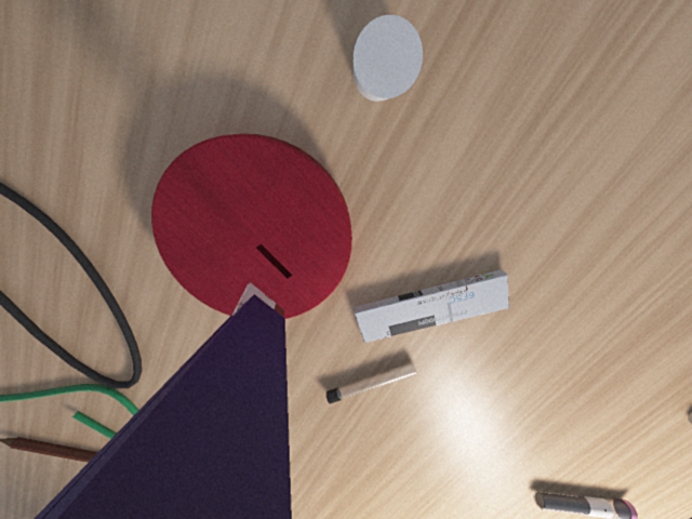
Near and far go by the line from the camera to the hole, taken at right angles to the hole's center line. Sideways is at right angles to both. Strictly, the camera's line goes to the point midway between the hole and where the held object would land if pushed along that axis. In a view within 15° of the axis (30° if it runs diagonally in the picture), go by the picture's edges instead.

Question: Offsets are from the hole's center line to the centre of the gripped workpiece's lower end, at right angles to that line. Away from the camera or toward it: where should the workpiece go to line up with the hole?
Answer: Toward it

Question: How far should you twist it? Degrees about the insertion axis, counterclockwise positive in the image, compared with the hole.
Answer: -4

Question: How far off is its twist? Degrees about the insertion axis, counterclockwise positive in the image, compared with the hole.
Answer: +4

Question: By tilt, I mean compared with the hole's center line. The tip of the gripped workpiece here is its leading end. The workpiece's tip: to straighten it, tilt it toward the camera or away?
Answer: Toward, by 6°.

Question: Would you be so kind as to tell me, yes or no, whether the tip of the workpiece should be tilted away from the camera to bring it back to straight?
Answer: No

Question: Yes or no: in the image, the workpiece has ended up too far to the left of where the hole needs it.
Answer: No

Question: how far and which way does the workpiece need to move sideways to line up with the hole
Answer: 4.3 mm left
